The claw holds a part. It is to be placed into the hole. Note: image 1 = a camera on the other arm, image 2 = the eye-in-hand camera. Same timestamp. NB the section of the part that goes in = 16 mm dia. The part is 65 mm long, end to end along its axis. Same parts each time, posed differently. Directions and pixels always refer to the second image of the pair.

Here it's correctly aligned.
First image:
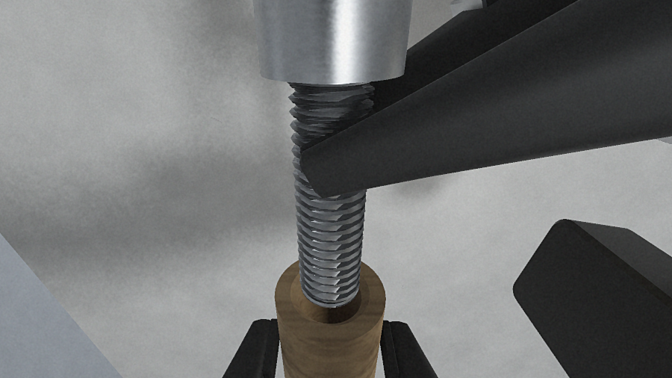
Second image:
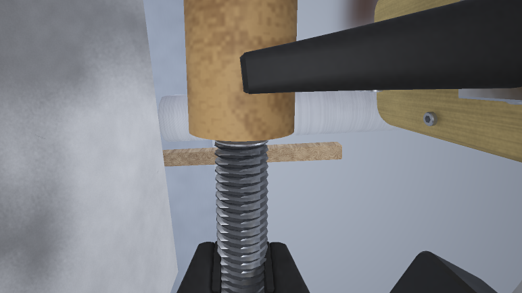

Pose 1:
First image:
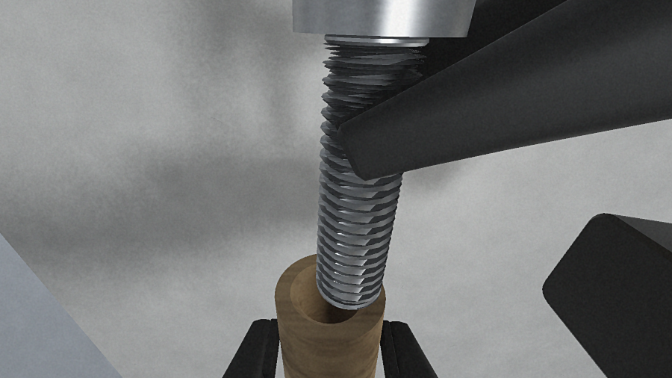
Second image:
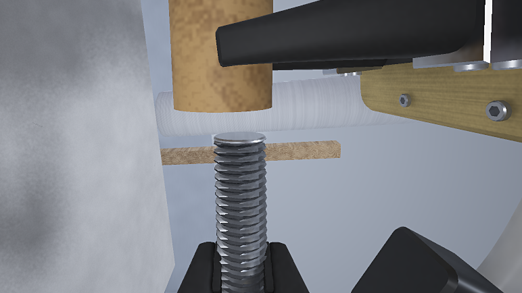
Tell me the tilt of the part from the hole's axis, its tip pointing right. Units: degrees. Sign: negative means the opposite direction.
0
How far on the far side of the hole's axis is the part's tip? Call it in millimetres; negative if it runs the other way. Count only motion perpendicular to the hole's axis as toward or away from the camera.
-4.5
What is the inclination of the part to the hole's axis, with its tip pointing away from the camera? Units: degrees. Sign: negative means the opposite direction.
2
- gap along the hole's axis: 8.1 mm

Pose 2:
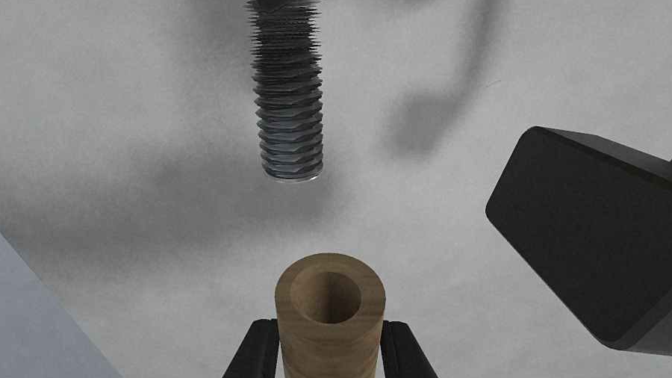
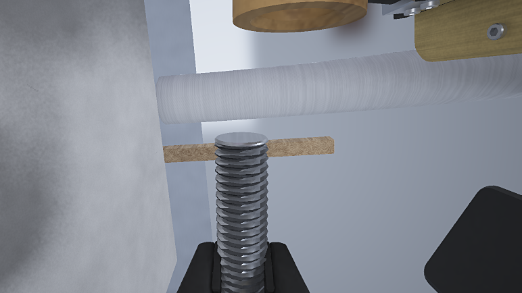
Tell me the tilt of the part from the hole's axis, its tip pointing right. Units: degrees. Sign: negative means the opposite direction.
0
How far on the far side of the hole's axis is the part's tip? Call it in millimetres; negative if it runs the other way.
7.5
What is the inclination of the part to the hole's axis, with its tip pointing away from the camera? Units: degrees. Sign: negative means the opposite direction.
0
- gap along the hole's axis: 29.8 mm

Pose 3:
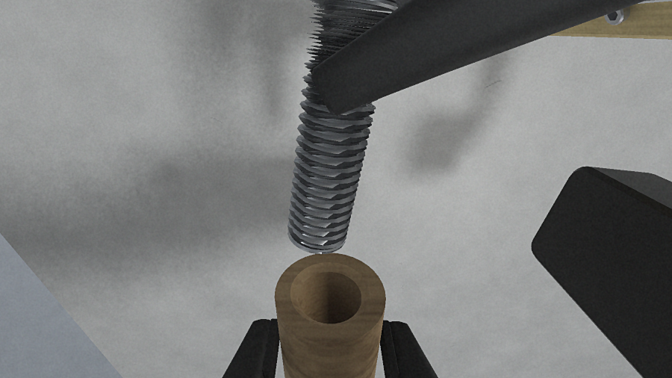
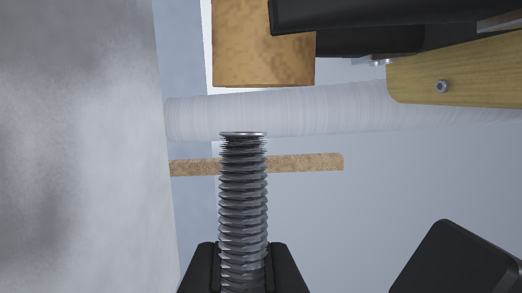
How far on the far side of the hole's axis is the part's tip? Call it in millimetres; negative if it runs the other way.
3.2
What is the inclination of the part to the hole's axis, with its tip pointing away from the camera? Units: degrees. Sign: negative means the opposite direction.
8
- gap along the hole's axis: 14.2 mm

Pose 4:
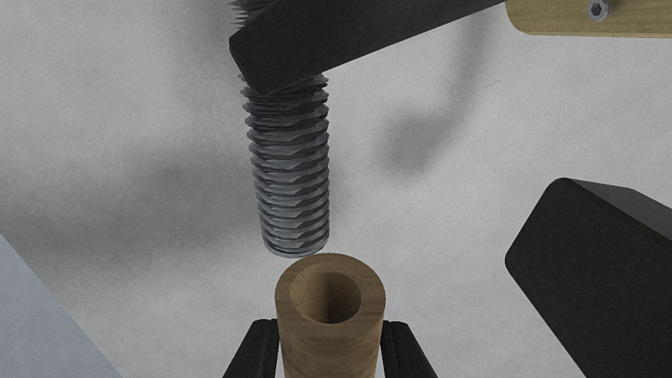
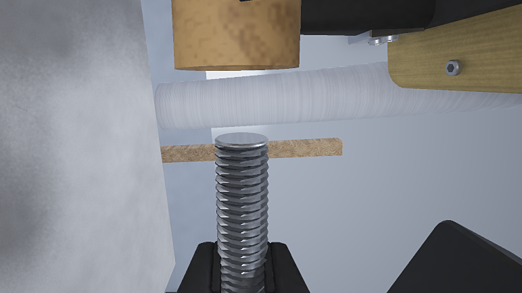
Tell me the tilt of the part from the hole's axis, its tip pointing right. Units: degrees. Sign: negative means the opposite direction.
0
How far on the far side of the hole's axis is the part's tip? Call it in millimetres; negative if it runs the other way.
7.9
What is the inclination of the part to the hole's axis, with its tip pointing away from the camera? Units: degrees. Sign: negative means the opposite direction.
-1
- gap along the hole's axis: 19.1 mm

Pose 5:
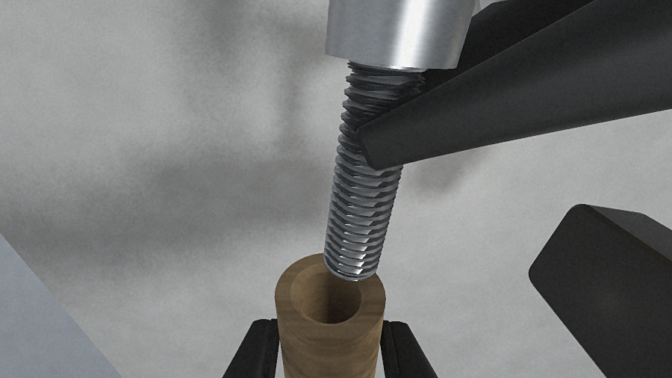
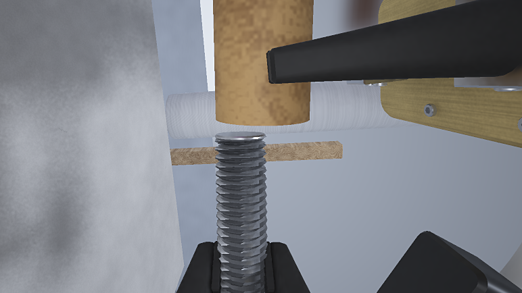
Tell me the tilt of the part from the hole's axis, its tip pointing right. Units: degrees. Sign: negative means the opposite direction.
-1
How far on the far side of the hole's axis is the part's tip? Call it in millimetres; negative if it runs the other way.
-6.2
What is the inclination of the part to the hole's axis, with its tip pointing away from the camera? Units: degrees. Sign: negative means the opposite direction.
6
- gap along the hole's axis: 3.9 mm
